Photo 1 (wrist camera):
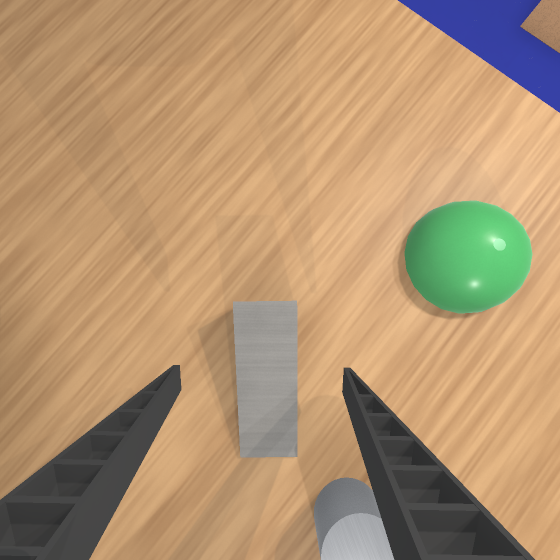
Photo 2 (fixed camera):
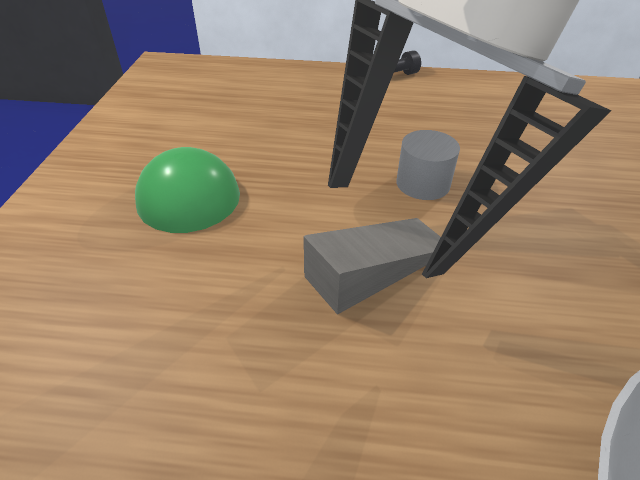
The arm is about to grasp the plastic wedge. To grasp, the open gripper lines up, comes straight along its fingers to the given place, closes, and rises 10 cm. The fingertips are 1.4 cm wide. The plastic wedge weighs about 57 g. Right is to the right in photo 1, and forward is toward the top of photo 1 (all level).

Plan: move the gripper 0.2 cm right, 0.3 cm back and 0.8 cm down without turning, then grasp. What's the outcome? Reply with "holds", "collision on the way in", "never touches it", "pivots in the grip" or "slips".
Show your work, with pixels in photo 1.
Open fingertips: [189, 380] and [344, 383]
Their height above the table: 2.9 cm
Way in: clear.
Between the pads: nothing. They close 0.8 cm short of it.
Answer: never touches it
